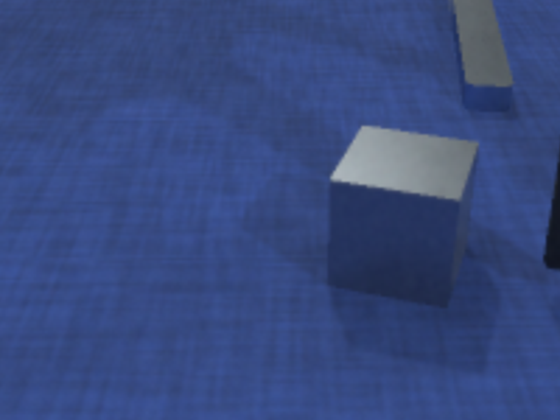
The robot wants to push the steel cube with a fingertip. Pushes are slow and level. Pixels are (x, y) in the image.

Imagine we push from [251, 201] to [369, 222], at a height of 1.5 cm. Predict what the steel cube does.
It slides, and turns counterclockwise by about 20° (seen from above).
